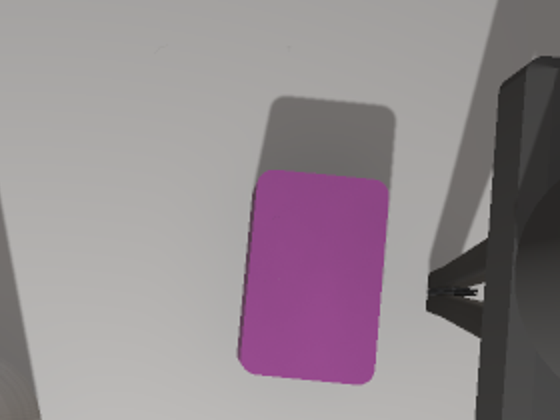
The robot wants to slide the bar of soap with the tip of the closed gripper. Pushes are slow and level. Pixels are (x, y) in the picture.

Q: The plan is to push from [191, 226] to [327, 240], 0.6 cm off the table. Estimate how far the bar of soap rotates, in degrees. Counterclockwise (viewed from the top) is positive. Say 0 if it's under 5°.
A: -24
